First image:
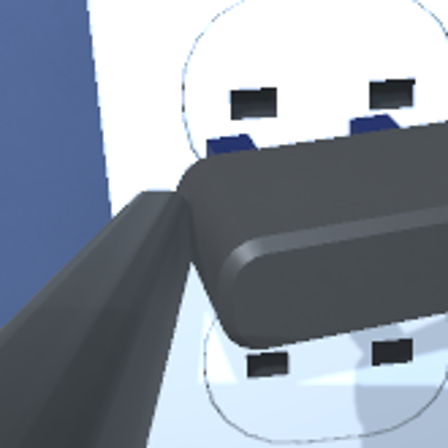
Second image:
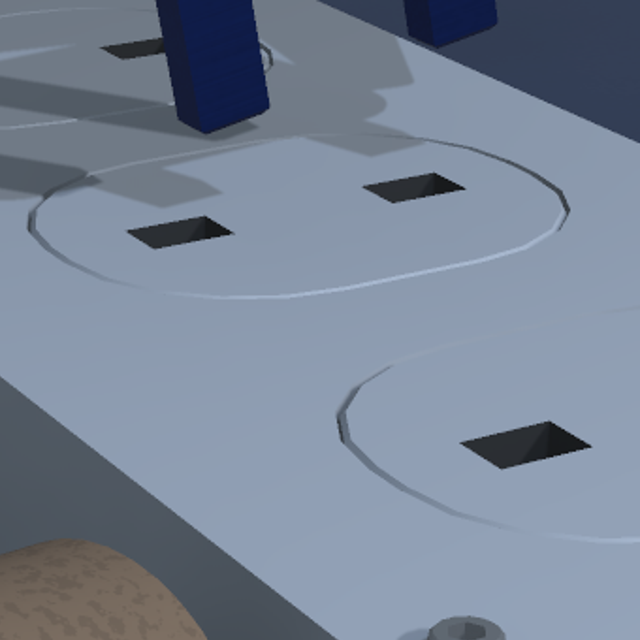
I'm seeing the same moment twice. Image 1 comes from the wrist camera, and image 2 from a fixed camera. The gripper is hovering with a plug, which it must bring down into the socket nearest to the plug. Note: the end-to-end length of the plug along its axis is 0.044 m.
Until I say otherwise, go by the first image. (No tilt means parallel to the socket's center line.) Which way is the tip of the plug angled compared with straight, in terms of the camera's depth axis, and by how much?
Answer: Toward the camera, 3°
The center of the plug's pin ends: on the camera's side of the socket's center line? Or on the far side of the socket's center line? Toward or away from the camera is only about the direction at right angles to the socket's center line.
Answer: far side
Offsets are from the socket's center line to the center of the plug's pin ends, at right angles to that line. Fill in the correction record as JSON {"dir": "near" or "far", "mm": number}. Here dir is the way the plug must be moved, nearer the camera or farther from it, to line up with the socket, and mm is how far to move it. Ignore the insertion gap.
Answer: {"dir": "near", "mm": 1}
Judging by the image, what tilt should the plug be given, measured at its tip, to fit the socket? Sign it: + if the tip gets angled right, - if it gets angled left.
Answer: 10°
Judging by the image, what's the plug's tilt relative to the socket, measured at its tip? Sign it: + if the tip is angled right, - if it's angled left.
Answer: -10°
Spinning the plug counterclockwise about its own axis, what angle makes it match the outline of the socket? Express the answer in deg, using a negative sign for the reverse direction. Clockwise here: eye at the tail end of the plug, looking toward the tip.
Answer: 0
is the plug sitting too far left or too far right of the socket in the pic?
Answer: too far left
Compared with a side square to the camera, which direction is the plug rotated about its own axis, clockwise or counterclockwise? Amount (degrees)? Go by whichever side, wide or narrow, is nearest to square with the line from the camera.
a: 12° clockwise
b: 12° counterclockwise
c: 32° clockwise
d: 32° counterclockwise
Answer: c
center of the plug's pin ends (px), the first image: (298, 137)
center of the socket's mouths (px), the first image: (323, 99)
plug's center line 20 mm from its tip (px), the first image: (340, 192)
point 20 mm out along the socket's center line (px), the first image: (341, 148)
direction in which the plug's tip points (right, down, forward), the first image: [-0.34, -0.41, 0.84]
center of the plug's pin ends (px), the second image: (341, 76)
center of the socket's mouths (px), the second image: (299, 209)
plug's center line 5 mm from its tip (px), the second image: (332, 18)
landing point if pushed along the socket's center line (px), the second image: (340, 192)
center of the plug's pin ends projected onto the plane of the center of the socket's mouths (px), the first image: (291, 113)
